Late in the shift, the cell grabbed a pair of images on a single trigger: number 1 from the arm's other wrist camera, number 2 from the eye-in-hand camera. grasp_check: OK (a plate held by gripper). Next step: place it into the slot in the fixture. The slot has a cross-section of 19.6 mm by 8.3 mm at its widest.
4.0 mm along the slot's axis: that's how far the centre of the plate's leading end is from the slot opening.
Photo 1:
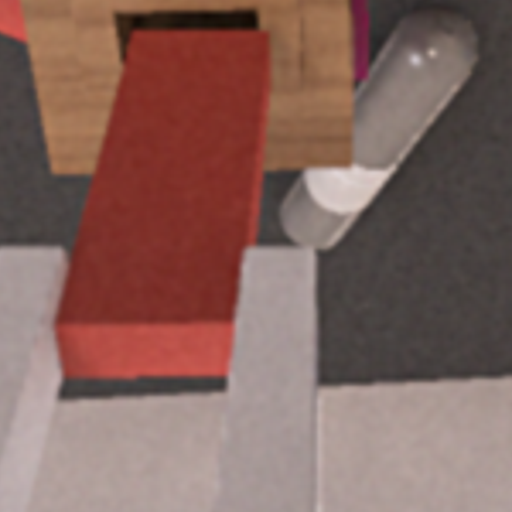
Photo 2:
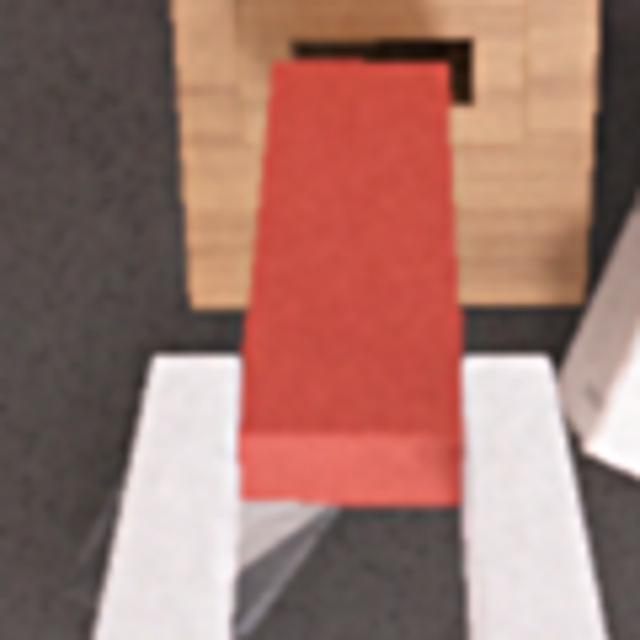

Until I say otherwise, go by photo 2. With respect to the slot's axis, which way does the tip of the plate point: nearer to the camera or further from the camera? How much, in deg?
0 deg
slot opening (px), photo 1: (188, 37)
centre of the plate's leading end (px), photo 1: (203, 52)
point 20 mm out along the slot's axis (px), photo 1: (172, 114)
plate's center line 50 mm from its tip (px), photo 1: (160, 287)
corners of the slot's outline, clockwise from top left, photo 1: (113, 11), (258, 8), (262, 62), (120, 65)
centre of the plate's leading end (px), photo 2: (359, 90)
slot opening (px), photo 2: (382, 73)
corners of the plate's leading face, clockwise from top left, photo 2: (271, 60), (447, 62), (446, 120), (272, 118)
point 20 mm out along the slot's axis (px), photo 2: (381, 174)
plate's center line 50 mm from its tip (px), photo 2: (352, 391)
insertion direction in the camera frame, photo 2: [0.01, -0.47, 0.88]
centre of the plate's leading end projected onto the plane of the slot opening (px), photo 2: (360, 71)
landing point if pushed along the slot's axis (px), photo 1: (205, 38)
